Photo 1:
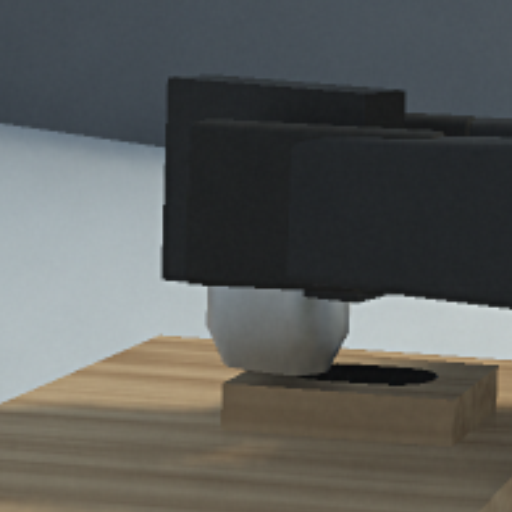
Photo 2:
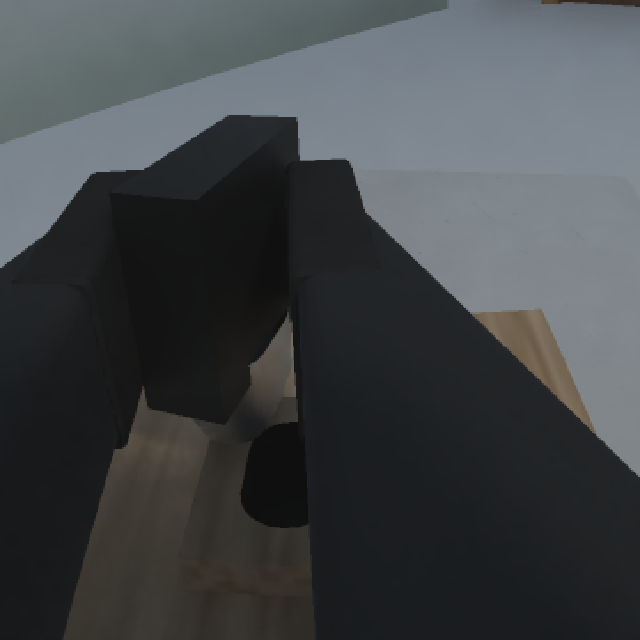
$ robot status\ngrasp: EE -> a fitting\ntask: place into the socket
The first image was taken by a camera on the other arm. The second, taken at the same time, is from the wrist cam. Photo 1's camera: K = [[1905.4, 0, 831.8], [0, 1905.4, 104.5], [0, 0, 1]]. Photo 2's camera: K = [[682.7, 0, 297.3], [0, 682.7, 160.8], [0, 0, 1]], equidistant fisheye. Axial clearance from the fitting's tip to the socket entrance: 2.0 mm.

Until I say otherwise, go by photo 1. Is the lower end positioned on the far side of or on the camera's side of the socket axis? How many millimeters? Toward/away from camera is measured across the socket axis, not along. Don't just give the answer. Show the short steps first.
Photo 1: lower end at [276, 365], socket at [365, 374]
Photo 2: lower end at [243, 410], socket at [290, 470]
Let g be the gap along the axis, d the offset away from photo 1's camera, and s the offset to the right in photo 1
s ≈ -12.1 mm
In photo 1 it looks 1.1 mm out along the axis: 0.98 g + 0.21 d = 1.1
In photo 2 it looks -6.0 mm across the axis (right is positive): 0.98 d + 0.19 s = -6.0
Solving: g = 1.9 mm, d = -3.8 mm
Final answer: camera's side, 3.8 mm
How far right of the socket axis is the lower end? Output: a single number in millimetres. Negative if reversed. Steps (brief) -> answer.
Lower end at [276, 365], socket at [365, 374]
Gap along the axis ≈ 2.0 mm
Pushed straight in, it lands at [276, 379]
Its miss has a component of 89.4 px left
Scale that way ≈ 7.4 px/mm
Offset = 89.4 / 7.4 = 12.1 mm
Final answer: -12.1
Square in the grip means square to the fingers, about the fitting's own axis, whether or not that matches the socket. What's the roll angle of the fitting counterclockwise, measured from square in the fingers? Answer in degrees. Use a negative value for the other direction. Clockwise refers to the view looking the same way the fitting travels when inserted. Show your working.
Across its lower end, its midline runs from [230, 359] to [323, 372]
Square in the fingers, that would run from [222, 363] to [330, 368]
So it's rolled about 20° clockwise
Final answer: -20
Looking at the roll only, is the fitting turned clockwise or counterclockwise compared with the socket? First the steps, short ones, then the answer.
Across its lower end, its midline runs from [230, 359] to [323, 372]
Matched to the socket, that would run from [223, 361] to [329, 369]
So it's rolled about 14° clockwise
Final answer: clockwise
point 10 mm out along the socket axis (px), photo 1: [368, 304]
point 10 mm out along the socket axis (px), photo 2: [286, 413]
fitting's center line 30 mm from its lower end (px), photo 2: [222, 219]
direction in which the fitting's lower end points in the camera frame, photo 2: [0.05, 0.95, 0.32]
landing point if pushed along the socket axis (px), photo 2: [244, 421]
